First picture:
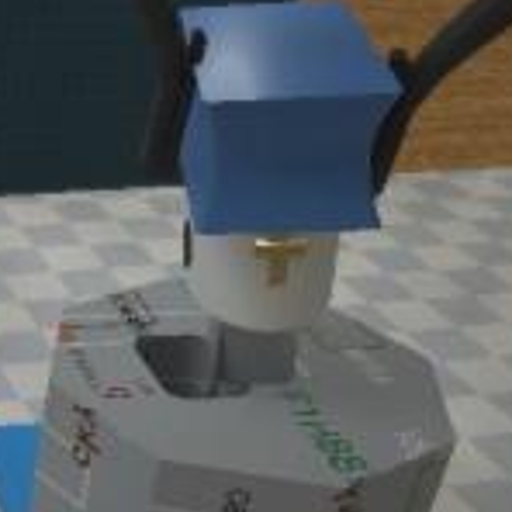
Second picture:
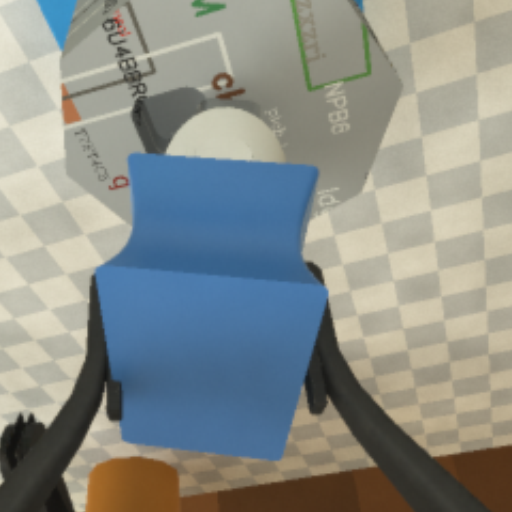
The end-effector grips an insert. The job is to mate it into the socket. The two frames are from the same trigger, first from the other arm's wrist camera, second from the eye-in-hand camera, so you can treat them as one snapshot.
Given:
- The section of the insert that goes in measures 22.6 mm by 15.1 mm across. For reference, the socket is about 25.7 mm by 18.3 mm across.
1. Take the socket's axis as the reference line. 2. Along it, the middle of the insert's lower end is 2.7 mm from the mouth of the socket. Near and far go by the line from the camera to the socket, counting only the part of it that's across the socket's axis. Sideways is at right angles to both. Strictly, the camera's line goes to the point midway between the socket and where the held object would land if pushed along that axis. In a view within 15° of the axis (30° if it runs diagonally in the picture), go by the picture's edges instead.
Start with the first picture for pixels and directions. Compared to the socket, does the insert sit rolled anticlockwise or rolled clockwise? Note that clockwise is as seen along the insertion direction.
Clockwise
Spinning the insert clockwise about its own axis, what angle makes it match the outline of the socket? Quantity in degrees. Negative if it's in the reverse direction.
-17
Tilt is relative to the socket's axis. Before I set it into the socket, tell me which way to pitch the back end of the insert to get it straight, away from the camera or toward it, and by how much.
Away from the camera by 3°
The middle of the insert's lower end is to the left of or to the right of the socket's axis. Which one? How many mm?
Right, 11.0 mm
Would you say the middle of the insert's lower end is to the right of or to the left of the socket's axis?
Right
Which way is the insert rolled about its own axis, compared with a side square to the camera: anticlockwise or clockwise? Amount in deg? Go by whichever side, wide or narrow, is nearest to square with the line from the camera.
Anticlockwise, 9°
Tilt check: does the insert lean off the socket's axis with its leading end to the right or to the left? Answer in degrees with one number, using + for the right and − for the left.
+7
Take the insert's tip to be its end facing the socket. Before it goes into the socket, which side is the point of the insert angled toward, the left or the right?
It's angled toward the right.
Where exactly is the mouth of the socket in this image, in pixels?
(190, 365)
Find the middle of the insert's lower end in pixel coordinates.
(249, 356)
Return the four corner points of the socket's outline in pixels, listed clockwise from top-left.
(126, 337), (207, 333), (259, 396), (171, 401)
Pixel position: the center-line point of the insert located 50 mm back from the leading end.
(271, 122)
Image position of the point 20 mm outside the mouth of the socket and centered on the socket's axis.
(209, 278)
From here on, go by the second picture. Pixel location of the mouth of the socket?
(179, 137)
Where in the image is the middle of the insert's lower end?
(228, 137)
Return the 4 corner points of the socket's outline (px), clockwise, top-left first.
(124, 103), (200, 81), (228, 167), (160, 184)
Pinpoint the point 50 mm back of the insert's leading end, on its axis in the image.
(211, 309)
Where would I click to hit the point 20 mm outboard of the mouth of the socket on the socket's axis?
(180, 190)
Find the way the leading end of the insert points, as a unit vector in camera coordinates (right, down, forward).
[0.13, -0.70, 0.71]
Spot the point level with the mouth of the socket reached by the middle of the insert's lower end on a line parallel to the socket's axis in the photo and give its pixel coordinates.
(227, 131)
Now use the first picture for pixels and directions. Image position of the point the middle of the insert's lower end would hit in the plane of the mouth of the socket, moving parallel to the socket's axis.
(246, 367)
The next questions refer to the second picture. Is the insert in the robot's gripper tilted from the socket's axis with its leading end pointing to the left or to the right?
Right
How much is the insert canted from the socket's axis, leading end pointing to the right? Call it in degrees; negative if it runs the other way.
+7
